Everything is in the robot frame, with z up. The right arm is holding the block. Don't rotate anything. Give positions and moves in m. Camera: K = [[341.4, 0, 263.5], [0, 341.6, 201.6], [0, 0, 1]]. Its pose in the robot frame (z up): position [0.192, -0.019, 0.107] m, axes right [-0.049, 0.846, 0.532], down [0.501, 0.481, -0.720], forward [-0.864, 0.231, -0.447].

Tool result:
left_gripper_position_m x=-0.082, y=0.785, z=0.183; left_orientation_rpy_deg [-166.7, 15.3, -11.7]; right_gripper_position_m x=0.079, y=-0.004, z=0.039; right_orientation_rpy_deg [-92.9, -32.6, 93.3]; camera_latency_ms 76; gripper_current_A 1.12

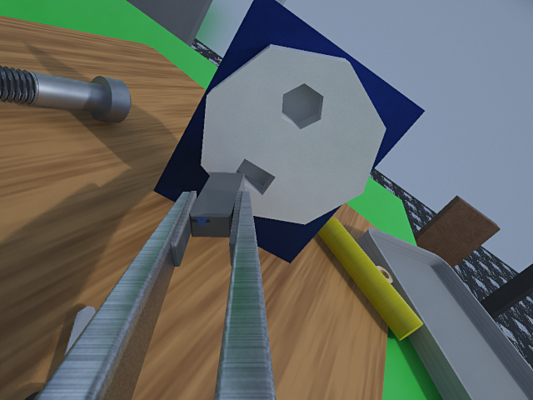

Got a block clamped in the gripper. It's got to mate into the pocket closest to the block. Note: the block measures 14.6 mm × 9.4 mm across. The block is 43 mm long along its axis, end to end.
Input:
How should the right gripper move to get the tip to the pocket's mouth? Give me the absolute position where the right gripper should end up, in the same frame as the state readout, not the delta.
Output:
x=0.075, y=0.005, z=0.046

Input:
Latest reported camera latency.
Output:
76 ms

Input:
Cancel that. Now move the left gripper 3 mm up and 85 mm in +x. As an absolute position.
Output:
x=0.003, y=0.785, z=0.186
